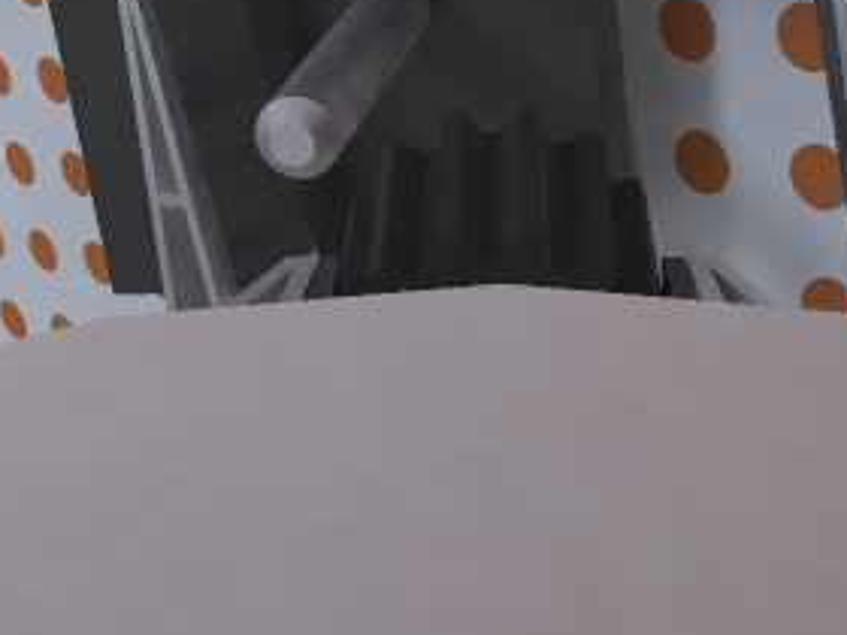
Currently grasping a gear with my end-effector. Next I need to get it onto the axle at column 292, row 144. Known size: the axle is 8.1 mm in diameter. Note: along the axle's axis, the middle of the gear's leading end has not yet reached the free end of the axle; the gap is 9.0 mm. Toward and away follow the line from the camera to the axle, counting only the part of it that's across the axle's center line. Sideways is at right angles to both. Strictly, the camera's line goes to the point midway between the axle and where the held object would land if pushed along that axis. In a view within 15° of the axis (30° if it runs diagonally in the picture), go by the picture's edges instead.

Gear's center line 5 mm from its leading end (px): [500, 271]
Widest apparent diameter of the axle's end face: 48 px
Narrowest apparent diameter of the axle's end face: 42 px
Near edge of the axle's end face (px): [302, 125]
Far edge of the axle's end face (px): [282, 163]
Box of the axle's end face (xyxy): [269, 122, 315, 166]
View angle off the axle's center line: 26°
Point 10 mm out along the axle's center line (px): [262, 184]
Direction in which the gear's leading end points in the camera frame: [0.00, -0.54, 0.84]
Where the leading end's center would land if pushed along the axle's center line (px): [516, 203]
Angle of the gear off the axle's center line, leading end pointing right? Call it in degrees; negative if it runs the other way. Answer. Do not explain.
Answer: -11
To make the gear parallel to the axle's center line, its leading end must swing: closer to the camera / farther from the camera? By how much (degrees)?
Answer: 2° farther
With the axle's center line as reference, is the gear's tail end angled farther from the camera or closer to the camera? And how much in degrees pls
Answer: 2° farther
